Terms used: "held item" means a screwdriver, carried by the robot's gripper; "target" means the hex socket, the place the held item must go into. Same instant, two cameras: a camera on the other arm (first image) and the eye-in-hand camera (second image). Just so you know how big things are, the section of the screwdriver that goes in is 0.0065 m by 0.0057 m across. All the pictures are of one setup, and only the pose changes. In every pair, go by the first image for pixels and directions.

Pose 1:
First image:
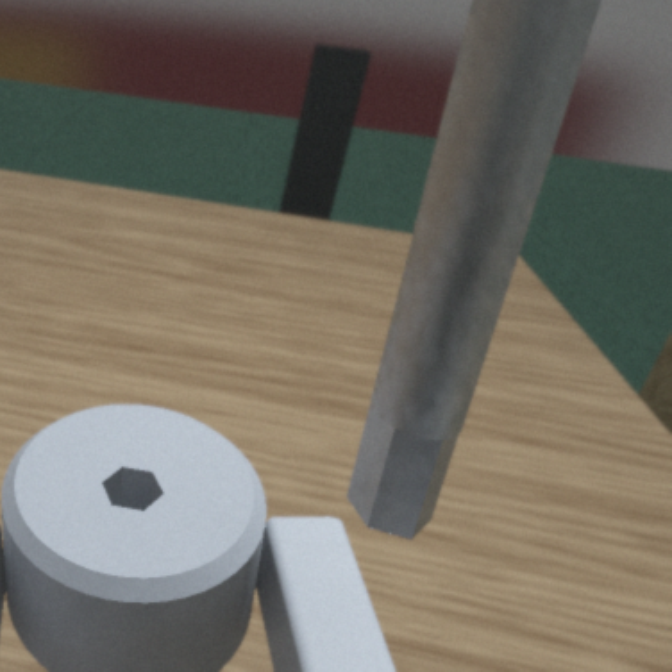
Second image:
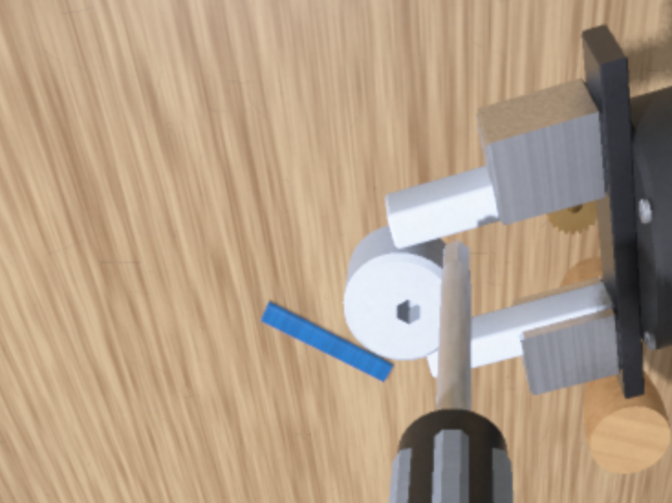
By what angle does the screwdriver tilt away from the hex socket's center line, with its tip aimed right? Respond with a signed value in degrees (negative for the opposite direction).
-2

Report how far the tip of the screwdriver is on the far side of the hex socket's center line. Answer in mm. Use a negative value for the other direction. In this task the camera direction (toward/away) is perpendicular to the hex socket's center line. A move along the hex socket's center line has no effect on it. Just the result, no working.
-11

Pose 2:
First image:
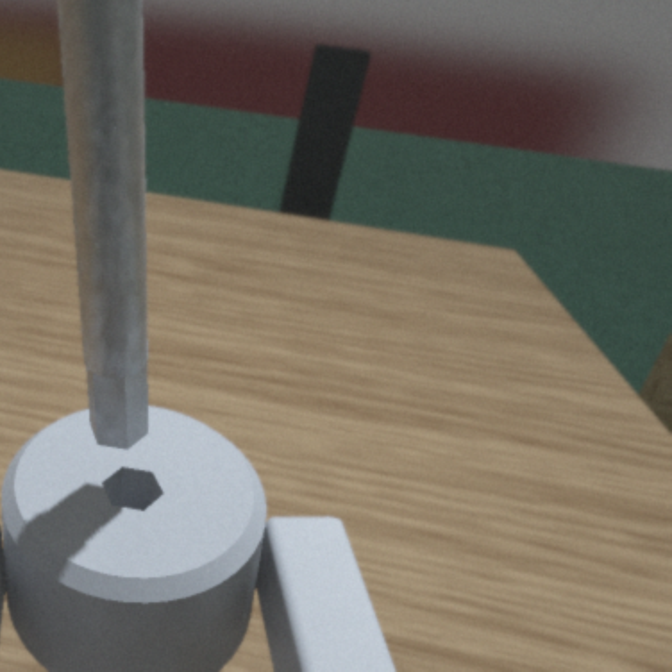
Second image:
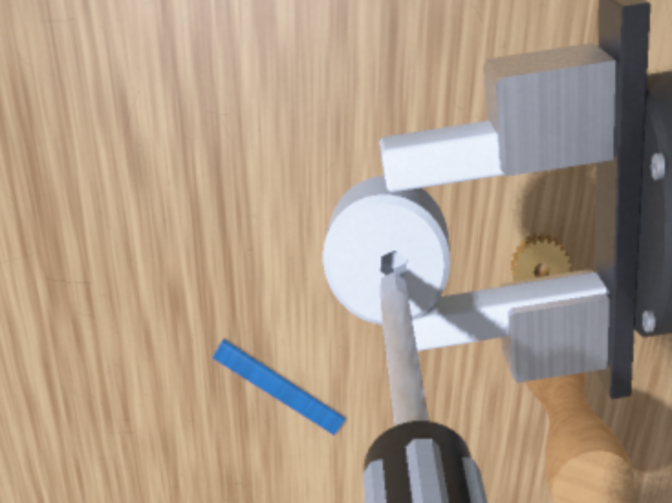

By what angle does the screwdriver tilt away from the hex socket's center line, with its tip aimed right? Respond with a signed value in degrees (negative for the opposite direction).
3

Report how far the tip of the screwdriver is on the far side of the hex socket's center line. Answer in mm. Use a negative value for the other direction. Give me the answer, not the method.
0

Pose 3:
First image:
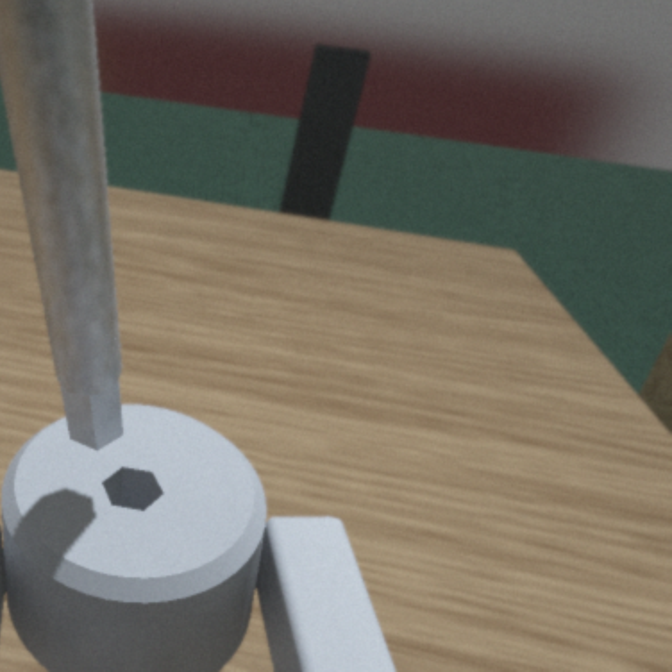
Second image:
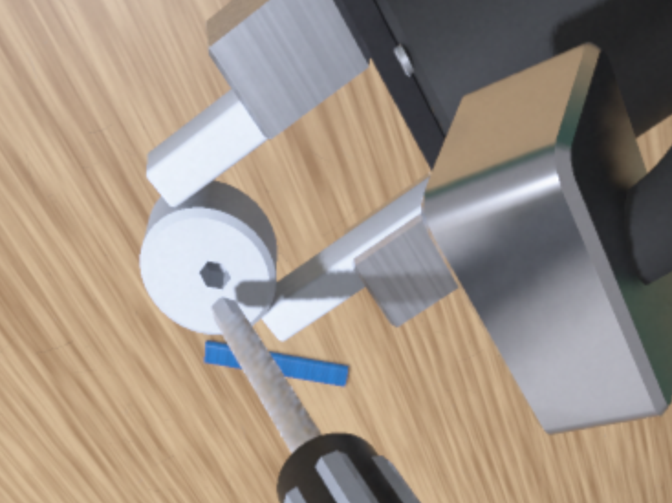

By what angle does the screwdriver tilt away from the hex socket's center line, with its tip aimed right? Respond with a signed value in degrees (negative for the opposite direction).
4

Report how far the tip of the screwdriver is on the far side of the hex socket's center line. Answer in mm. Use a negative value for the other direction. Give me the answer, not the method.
0

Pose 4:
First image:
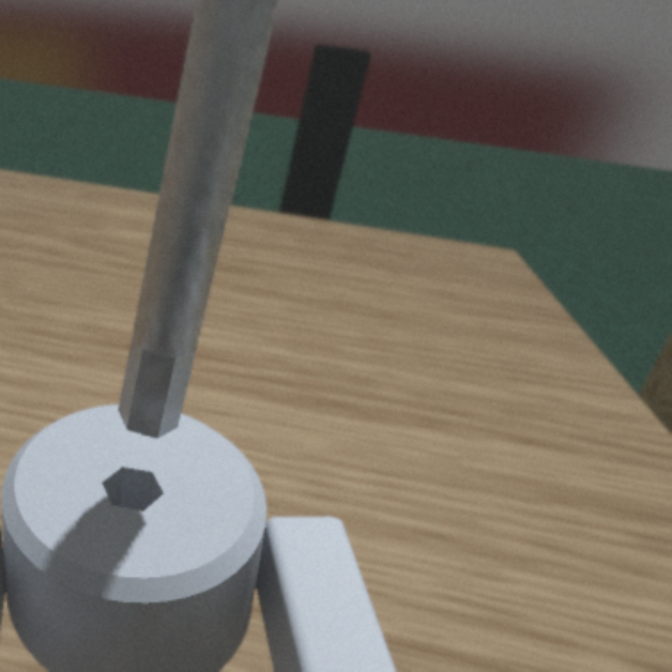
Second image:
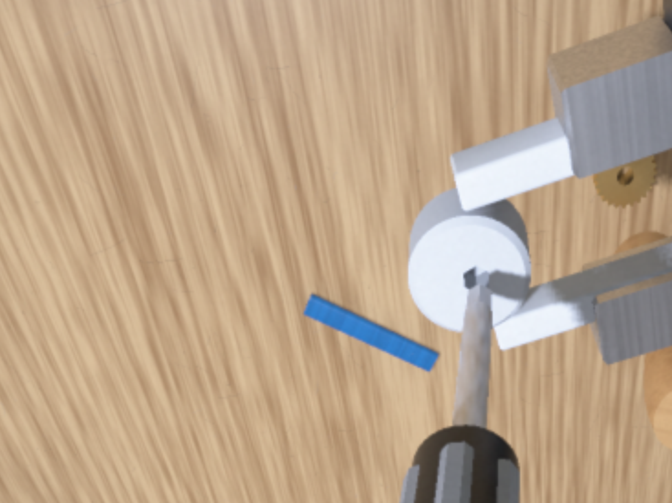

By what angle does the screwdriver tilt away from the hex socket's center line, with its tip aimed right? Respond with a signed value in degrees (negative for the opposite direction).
-7

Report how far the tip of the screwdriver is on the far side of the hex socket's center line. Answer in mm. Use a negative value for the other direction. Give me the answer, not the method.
-1
